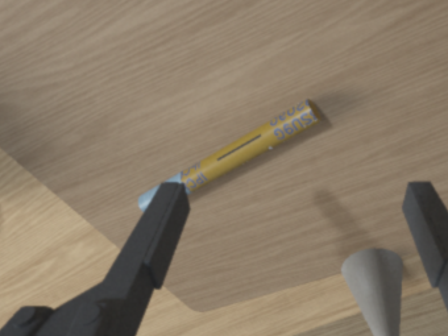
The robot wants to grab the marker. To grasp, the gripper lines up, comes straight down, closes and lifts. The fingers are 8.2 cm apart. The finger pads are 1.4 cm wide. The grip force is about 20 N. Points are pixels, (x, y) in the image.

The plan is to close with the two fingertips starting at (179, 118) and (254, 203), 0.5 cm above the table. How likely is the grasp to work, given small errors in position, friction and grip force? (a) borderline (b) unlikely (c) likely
c
